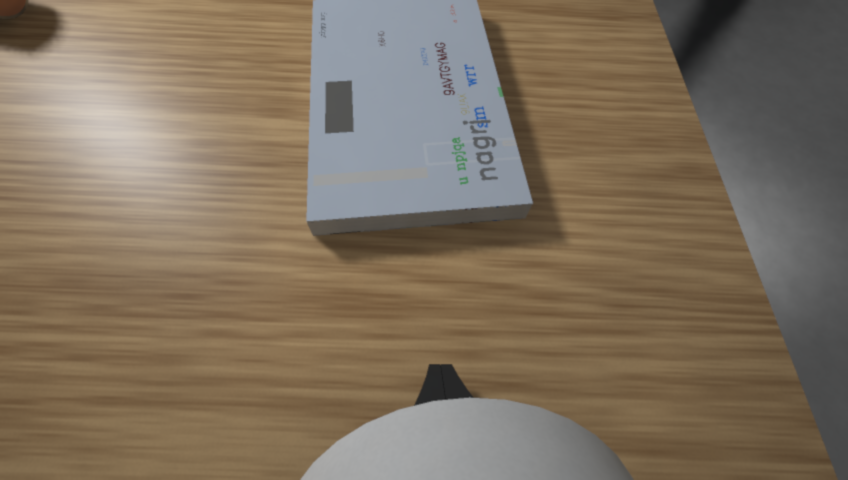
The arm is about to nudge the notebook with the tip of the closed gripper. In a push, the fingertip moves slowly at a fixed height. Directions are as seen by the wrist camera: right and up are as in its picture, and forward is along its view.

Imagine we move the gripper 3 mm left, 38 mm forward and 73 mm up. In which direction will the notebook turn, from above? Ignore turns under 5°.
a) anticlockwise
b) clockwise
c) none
c

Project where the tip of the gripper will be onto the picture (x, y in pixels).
(429, 176)

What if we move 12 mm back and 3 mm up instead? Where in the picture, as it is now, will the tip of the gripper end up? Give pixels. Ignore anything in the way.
(441, 370)
